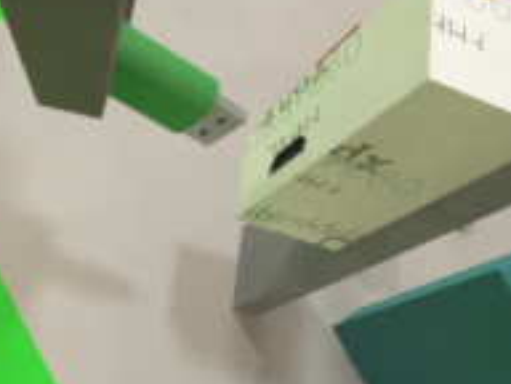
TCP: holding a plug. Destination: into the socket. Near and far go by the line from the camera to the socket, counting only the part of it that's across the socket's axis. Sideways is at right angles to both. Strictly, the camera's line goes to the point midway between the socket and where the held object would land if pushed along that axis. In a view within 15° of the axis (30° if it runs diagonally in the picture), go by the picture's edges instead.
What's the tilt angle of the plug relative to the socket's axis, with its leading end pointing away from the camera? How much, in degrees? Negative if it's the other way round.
5.5

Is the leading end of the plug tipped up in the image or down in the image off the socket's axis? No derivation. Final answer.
down

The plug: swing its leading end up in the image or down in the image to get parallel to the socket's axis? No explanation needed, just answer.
up

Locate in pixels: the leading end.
(228, 127)

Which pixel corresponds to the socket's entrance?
(287, 154)

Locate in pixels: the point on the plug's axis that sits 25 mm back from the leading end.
(137, 73)

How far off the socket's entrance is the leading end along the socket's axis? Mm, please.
16.0 mm

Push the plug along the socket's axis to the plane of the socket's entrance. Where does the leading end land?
(289, 149)

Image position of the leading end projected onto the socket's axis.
(226, 132)
